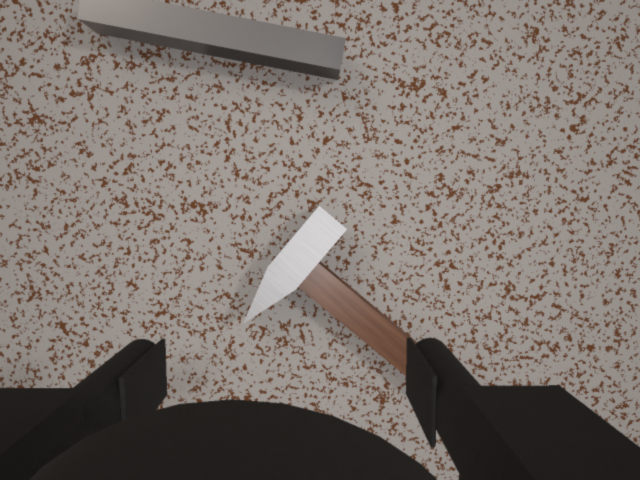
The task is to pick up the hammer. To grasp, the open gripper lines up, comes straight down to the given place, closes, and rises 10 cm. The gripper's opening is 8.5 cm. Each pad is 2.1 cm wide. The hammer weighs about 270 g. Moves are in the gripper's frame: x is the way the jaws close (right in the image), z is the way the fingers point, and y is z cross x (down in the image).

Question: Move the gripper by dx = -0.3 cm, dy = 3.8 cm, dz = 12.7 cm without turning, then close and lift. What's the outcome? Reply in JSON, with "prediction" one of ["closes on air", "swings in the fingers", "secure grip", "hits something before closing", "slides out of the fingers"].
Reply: {"prediction": "hits something before closing"}
